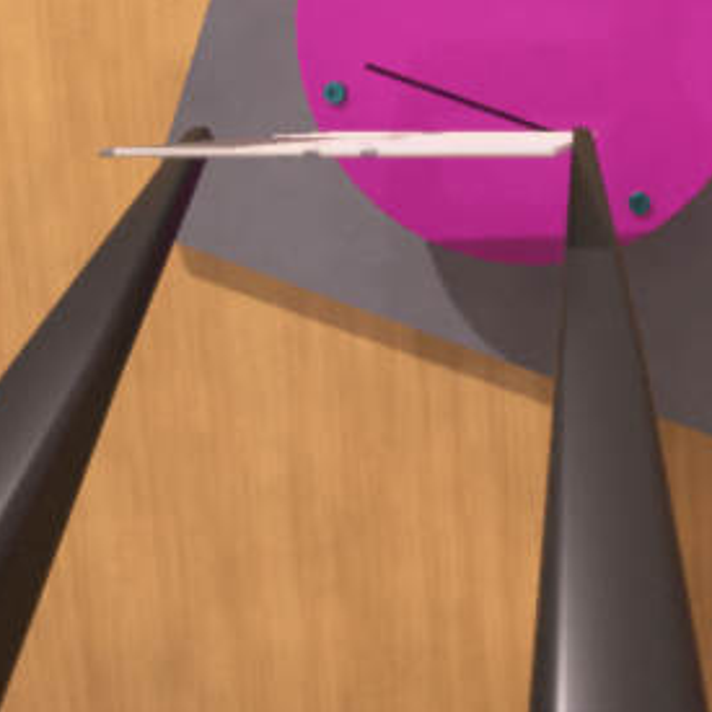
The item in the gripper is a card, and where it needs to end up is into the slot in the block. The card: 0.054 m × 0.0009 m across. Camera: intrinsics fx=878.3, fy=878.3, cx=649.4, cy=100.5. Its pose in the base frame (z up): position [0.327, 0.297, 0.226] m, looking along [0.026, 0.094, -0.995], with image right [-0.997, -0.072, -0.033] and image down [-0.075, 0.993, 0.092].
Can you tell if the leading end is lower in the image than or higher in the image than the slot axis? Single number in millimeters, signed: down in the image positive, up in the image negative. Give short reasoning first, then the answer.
Leading end at [472, 133], slot at [472, 104]
Gap along the axis ≈ 22.6 mm
Pushed straight in, it lands at [494, 121]
Its miss has a component of 17.1 px down in the image
Scale that way ≈ 4.11 px/mm
Offset = 17.1 / 4.11 = 4.2 mm
=> 4.2
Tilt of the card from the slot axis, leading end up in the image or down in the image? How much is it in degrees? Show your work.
Leading end at [472, 133]
50 mm back along its center line: [409, 141]
If it were straight, that would be at [399, 173]
The difference has a component of 31.8 px up in the image
At about 6.2 px/mm, that's 31.8 / 6.2 = 5.1 mm
Its back end leans asin(5.1 / 50) = 6° that way, so its leading end points down in the image
=> Down, 6°
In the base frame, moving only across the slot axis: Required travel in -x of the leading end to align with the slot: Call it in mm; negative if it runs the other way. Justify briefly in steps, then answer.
Move right ≈ -5.3 mm, along [-1.00, -0.07, 0.00]
Move down in the image ≈ -4.1 mm, along [-0.07, 1.00, 0.00]
x: -5.3 × -1.0 + -4.1 × -0.07 = 5.6 mm
=> -5.6
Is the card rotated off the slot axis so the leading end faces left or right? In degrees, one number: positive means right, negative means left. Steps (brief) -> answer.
Leading end at [472, 133]
50 mm back along its center line: [409, 141]
If it were straight, that would be at [399, 173]
The difference has a component of 10.2 px right
At about 6.21 px/mm, that's 10.2 / 6.21 = 1.6 mm
Its back end leans asin(1.6 / 50) = 2° that way, so its leading end points left
=> -2
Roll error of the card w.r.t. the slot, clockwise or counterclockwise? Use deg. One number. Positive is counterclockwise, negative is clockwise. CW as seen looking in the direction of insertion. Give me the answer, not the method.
20
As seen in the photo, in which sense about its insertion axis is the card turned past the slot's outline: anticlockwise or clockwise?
anticlockwise
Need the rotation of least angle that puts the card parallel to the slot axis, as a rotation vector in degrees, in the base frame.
[-6, 1, 0]
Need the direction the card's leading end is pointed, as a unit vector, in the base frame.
[0.03, 0.10, -0.99]
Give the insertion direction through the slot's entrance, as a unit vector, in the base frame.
[0.00, 0.00, -1.00]
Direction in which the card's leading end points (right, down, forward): [0.00, 0.01, 1.00]
